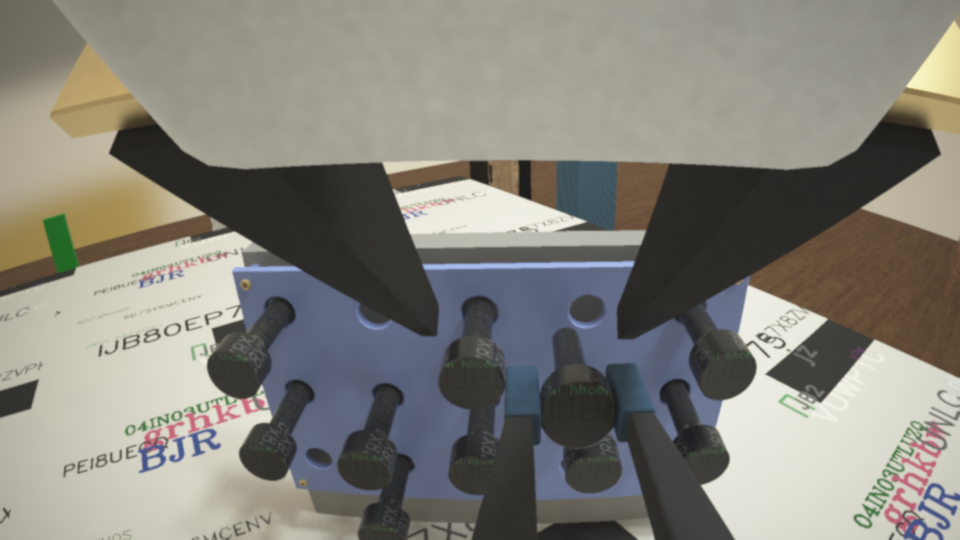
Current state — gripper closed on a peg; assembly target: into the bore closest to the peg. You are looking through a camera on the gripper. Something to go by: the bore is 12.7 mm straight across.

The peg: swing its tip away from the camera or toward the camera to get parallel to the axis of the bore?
Toward

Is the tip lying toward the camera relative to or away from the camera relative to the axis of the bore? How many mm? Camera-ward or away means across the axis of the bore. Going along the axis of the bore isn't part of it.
5 mm away

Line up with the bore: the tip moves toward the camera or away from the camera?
Toward

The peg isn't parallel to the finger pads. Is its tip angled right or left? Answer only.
Right

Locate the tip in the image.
(566, 340)

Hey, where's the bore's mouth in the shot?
(587, 311)

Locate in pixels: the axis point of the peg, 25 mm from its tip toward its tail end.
(570, 368)

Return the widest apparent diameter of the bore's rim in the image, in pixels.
36

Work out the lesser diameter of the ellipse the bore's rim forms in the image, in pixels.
31

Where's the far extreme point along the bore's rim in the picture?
(590, 326)

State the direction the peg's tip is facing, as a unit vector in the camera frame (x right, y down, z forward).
[0.09, -0.20, 0.98]

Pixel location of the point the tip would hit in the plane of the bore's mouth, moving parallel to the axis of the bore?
(563, 328)
